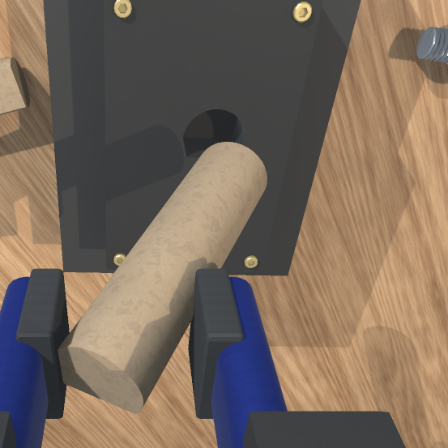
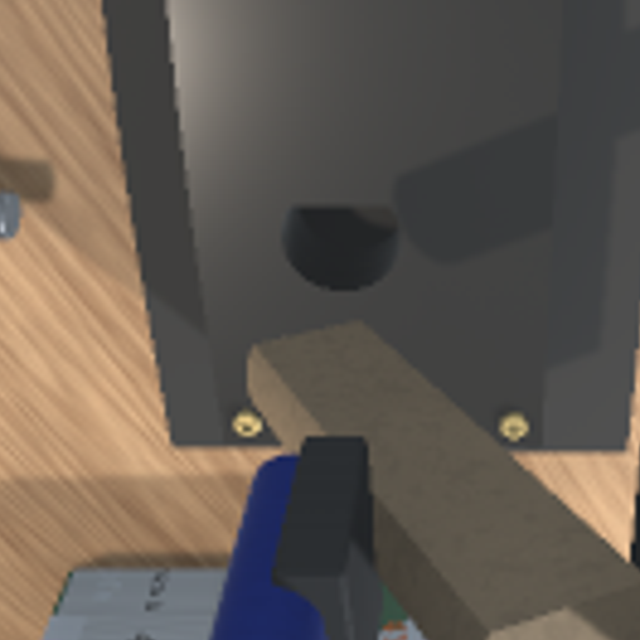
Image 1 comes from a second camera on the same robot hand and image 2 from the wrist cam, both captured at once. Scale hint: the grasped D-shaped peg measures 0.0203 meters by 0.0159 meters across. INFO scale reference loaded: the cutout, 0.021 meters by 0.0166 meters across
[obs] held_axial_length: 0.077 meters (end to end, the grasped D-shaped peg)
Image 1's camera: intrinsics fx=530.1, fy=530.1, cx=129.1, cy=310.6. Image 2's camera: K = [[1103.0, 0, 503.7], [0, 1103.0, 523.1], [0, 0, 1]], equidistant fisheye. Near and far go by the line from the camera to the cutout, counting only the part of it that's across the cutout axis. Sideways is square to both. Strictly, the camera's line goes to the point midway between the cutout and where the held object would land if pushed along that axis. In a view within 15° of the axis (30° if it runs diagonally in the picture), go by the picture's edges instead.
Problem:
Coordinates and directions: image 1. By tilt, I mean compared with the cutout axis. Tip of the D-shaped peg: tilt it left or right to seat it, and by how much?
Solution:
Left by 28°
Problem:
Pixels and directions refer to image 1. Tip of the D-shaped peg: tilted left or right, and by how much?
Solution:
Right by 28°
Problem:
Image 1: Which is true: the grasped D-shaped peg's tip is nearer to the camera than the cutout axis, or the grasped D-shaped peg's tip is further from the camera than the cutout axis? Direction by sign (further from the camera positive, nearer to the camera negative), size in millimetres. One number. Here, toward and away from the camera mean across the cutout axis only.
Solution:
-4.1
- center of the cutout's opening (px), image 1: (213, 140)
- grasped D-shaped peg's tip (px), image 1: (231, 175)
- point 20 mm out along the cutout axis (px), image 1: (221, 166)
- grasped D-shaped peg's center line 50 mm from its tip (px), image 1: (155, 292)
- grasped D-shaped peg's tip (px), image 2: (312, 368)
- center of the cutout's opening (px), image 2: (340, 238)
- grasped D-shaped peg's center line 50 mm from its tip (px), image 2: (452, 523)
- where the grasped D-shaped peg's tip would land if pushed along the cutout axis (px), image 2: (341, 261)
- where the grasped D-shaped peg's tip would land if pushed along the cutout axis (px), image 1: (215, 127)
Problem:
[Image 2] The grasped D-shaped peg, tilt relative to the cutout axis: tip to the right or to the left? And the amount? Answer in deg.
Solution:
left, 23°
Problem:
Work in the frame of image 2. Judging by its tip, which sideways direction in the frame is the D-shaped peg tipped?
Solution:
Left
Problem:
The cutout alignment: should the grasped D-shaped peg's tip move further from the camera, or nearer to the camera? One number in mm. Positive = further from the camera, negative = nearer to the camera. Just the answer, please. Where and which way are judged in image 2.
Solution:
-4.4
